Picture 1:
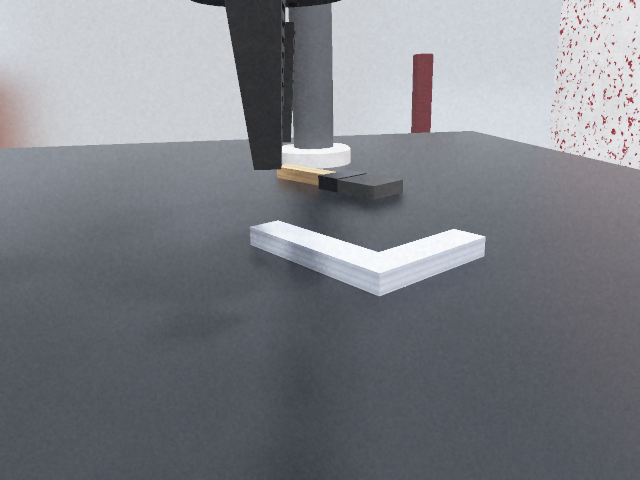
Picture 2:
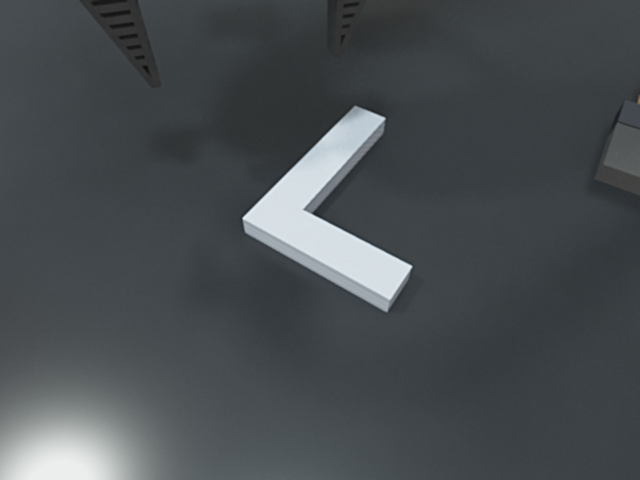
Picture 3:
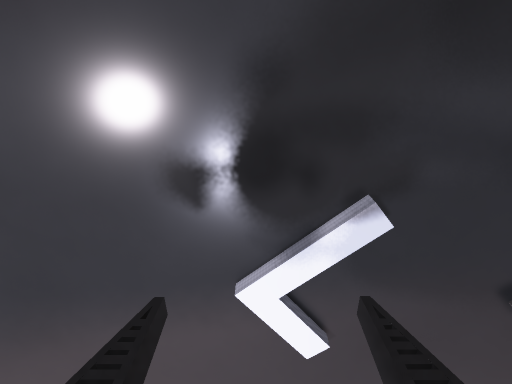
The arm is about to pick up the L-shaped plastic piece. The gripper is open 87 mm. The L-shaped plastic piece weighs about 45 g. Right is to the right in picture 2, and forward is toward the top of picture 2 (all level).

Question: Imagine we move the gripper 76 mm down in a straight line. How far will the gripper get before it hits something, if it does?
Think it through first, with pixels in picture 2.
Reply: Path of the gripper's tip: [248, 66] to [261, 174]
Height above the table: 68 mm to -8 mm
After 57 mm, a finger hits the L-shaped plastic piece at [337, 141].
Answer: About 57 mm
